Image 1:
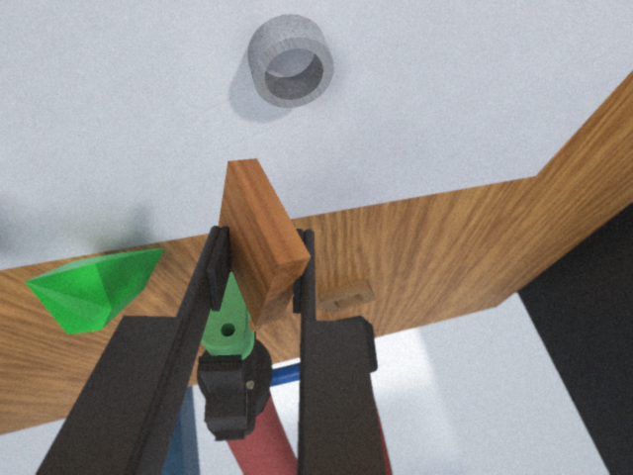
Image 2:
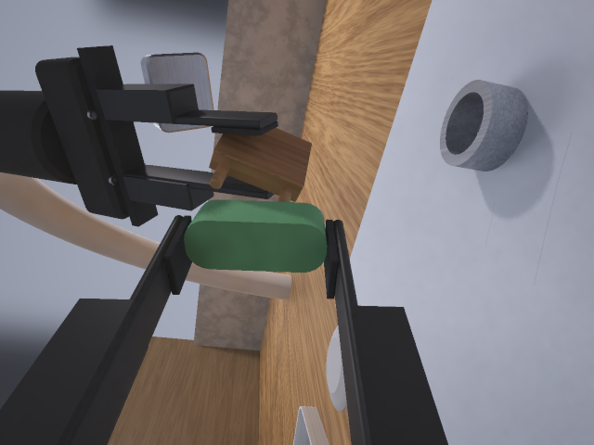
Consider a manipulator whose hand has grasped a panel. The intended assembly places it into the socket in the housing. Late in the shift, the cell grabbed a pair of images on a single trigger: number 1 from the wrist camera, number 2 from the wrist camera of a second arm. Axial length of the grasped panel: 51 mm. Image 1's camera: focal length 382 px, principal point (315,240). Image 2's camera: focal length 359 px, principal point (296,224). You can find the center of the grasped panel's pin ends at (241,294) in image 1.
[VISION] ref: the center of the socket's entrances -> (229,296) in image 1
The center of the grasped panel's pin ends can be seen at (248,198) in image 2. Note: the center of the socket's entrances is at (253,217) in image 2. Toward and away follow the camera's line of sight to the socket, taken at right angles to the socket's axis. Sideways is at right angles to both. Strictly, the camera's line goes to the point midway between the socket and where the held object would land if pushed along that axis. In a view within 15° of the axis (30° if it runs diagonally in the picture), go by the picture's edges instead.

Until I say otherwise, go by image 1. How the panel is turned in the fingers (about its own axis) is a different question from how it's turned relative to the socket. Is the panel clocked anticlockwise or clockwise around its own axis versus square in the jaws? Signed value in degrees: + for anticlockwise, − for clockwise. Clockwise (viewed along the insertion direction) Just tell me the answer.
+27
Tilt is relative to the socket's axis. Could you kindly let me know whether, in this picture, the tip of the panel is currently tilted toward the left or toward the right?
The tip is tilted toward the left.
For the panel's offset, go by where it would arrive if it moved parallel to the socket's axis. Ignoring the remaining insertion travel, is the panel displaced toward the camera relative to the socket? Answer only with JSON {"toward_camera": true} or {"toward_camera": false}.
{"toward_camera": true}
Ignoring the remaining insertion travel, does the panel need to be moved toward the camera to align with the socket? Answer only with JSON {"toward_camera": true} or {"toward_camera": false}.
{"toward_camera": false}
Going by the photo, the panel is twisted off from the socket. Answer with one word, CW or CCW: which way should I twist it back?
CW
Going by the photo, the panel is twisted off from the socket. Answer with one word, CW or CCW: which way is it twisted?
CCW
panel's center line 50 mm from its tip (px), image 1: (266,206)
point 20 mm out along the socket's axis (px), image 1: (219,272)
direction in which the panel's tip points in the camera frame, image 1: [-0.28, 0.61, 0.74]
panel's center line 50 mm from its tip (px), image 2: (271,135)
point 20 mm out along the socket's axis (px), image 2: (259,198)
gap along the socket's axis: 5.7 mm
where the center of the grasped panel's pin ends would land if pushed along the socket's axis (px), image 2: (246,203)
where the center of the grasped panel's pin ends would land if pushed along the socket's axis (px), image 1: (244,300)
